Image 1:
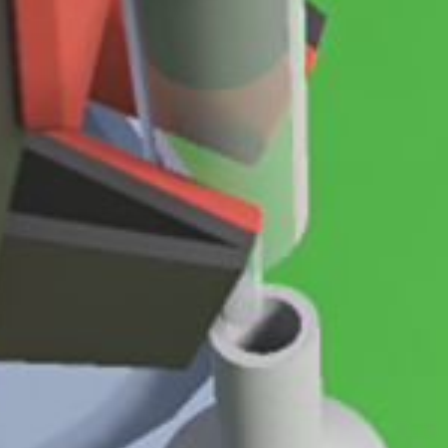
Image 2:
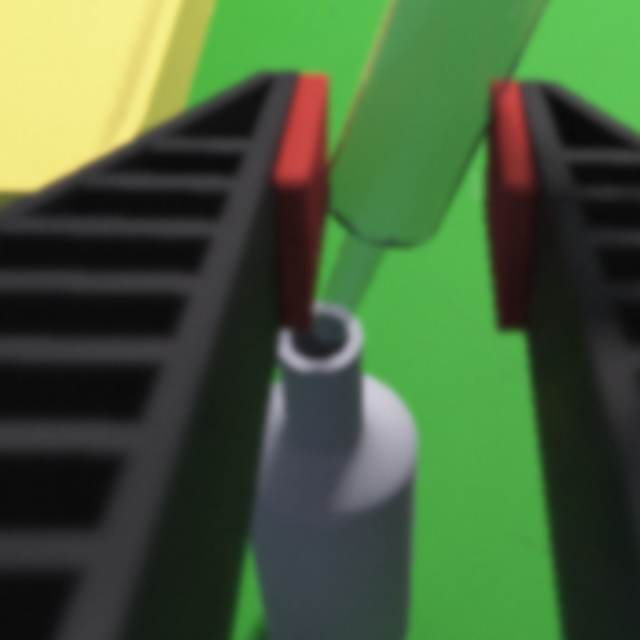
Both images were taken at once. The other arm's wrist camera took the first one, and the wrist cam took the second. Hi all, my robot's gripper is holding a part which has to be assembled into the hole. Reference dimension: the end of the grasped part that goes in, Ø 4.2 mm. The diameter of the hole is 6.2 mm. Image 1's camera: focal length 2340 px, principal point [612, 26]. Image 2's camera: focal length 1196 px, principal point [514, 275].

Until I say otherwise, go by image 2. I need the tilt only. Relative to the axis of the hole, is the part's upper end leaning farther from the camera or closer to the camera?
farther
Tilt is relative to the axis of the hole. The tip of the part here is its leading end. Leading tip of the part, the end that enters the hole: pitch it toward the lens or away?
Away
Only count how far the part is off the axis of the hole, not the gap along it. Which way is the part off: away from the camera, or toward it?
toward
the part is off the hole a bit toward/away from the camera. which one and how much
toward, 1.7 mm
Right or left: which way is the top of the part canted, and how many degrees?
Right, 17 degrees
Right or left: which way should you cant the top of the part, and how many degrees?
Left, 17 degrees
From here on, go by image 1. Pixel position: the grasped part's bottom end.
[239, 307]
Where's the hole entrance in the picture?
[264, 325]
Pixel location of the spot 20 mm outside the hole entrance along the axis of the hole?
[255, 155]
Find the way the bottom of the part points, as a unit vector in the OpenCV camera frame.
[-0.10, 0.50, 0.86]
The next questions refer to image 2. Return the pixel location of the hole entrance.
[319, 336]
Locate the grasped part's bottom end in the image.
[328, 330]
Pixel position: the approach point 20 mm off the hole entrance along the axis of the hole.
[309, 207]
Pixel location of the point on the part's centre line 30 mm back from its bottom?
[423, 108]
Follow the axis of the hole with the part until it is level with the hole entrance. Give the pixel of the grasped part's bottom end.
[329, 349]
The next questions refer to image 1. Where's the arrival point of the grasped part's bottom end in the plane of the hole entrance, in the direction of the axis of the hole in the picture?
[241, 333]
